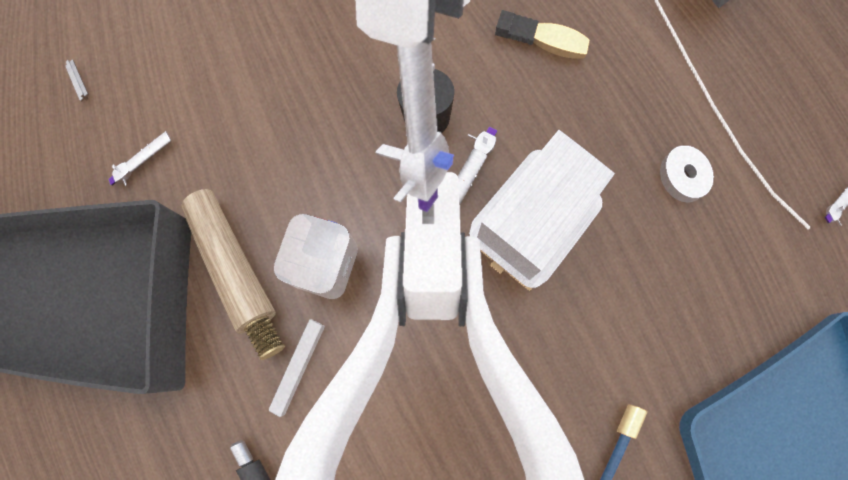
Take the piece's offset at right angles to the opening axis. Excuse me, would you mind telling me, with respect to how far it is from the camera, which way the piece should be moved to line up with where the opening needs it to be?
Farther from the camera
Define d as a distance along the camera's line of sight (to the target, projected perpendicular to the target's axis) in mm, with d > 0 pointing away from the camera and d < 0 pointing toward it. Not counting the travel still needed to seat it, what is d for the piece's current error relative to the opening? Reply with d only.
-0.6
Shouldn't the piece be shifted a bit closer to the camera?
No
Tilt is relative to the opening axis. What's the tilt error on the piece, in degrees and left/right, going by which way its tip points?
3° right
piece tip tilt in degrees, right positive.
3
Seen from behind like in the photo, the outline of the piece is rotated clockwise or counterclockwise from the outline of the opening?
clockwise
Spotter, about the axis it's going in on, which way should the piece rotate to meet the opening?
Counterclockwise
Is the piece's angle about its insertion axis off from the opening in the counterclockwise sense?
No.
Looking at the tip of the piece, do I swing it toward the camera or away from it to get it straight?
Away
